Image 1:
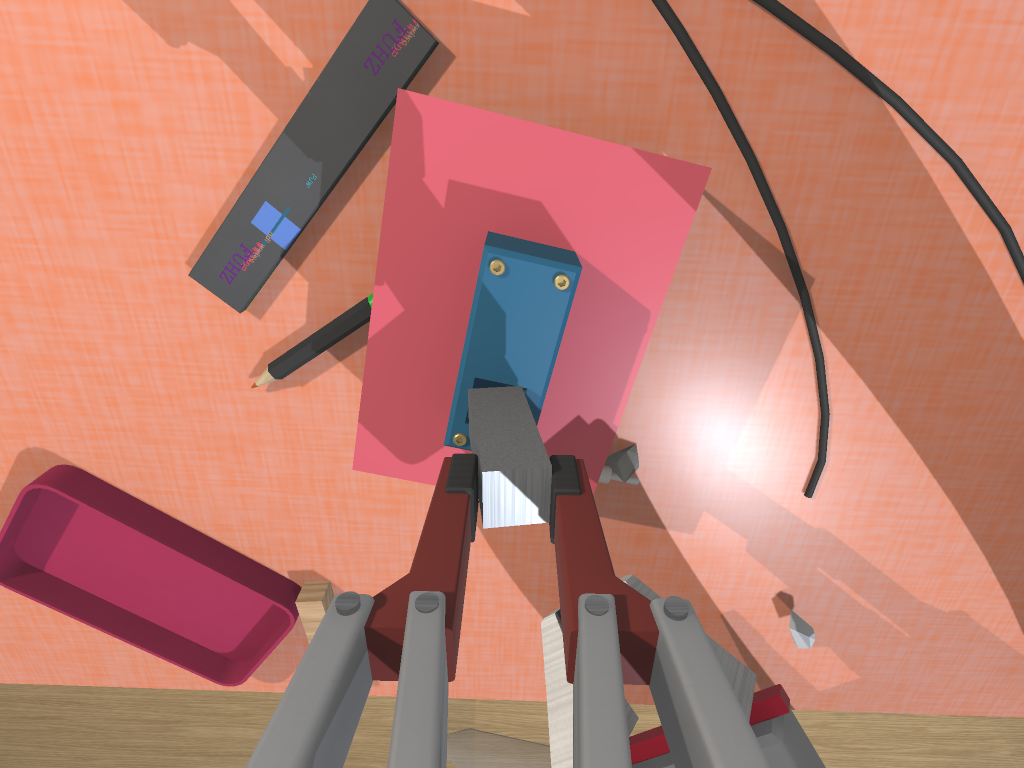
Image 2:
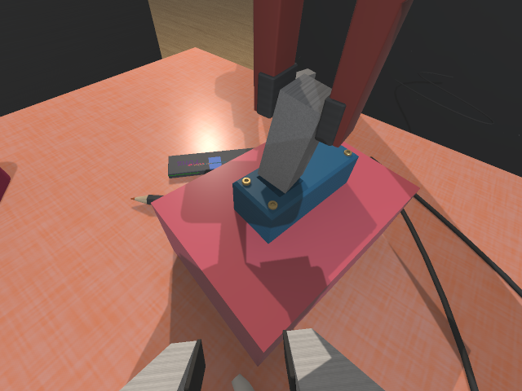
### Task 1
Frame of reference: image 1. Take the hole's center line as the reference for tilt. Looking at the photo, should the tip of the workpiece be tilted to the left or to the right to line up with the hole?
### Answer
To the right.

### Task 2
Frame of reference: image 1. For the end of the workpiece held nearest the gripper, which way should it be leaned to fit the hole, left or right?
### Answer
left

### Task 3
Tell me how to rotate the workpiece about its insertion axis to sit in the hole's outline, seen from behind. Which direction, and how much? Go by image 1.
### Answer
Clockwise, 12 degrees

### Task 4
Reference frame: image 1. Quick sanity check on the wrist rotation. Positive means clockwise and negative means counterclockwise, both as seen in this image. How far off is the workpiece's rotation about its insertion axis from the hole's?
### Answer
-12°
